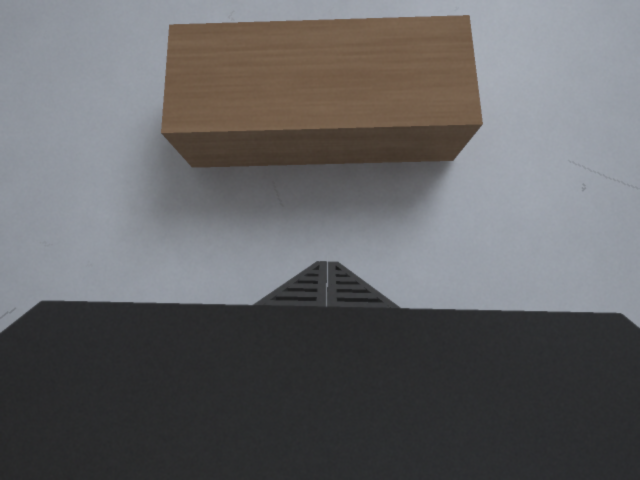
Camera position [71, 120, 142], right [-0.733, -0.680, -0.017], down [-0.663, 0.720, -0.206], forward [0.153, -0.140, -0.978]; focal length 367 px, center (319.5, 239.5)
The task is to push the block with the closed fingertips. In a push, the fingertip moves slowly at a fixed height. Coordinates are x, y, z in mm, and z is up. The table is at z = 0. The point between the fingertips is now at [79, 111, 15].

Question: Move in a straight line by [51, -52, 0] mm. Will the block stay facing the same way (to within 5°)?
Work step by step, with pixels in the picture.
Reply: The push goes from [327, 281] to [321, 92].
In the picture, it goes mostly up.
The center of mass is at [320, 97].
The push's line passes through the center of mass.
Pushing up, through the center of mass, slides it with almost no turn.
Answer: Yes

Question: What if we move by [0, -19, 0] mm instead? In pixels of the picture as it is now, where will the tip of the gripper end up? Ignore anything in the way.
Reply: [362, 242]
